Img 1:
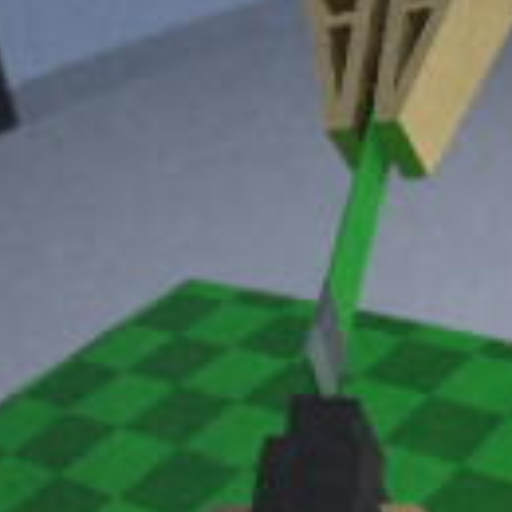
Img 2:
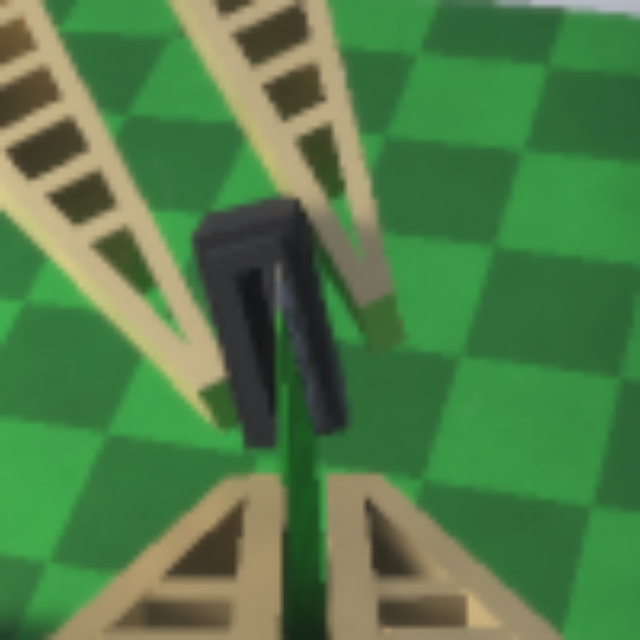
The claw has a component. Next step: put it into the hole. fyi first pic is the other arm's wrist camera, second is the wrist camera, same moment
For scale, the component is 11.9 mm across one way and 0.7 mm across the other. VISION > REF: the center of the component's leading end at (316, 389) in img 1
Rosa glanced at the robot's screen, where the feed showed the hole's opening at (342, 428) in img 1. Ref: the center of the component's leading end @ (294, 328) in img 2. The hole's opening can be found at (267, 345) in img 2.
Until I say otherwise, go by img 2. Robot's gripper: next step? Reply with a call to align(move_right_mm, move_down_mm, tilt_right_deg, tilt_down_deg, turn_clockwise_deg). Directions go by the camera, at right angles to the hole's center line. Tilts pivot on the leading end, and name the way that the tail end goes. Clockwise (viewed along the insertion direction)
align(-2.5, 2.2, -2, -12, 0)
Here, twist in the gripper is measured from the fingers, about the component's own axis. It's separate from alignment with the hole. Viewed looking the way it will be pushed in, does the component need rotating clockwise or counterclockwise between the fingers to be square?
clockwise
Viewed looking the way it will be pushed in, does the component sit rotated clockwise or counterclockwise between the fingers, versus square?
counterclockwise
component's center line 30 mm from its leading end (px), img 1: (367, 193)
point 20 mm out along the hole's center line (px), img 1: (368, 264)
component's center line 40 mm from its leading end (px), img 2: (304, 567)
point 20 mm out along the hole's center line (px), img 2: (256, 397)
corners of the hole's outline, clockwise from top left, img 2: (237, 276), (260, 271), (296, 413), (274, 418)
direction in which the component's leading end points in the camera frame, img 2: [-0.03, -0.49, 0.87]
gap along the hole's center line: 3.5 mm
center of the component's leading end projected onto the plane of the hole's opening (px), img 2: (295, 321)
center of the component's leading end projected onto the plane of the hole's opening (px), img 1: (311, 420)
